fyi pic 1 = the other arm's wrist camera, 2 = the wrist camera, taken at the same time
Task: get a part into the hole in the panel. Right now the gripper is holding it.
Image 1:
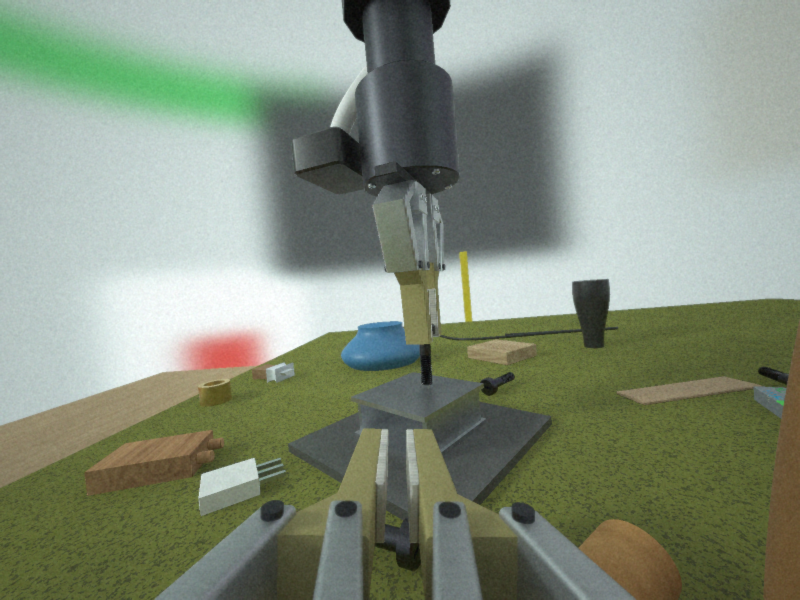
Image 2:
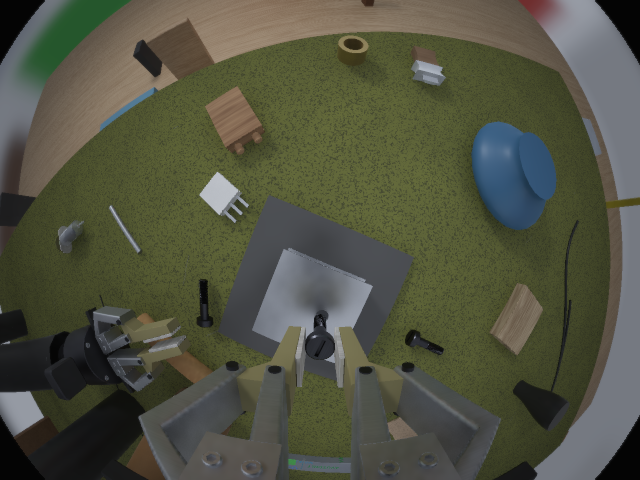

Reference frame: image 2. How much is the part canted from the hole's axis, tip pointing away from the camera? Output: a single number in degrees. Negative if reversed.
-2
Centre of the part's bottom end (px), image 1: [426, 383]
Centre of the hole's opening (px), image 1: [426, 386]
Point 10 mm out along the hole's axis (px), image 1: [425, 372]
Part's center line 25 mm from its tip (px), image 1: [425, 347]
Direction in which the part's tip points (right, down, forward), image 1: [0.06, 1.00, 0.06]
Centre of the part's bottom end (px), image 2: [319, 318]
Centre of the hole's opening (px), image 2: [322, 316]
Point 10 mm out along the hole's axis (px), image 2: [322, 321]
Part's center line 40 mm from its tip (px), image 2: [320, 348]
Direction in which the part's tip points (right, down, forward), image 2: [0.00, -0.04, 1.00]
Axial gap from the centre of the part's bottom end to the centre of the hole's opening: 2 mm
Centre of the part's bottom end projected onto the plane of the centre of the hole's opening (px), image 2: [319, 317]
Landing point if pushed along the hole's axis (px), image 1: [427, 387]
